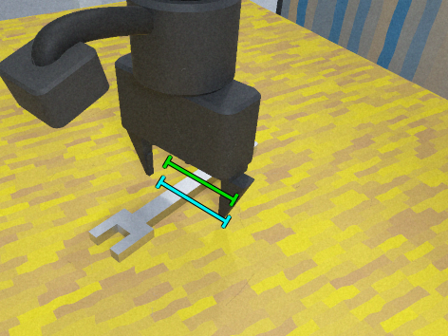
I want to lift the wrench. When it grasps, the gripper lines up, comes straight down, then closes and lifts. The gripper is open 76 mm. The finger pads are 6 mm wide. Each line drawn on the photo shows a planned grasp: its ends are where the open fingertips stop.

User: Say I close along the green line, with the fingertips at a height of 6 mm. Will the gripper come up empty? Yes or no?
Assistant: No
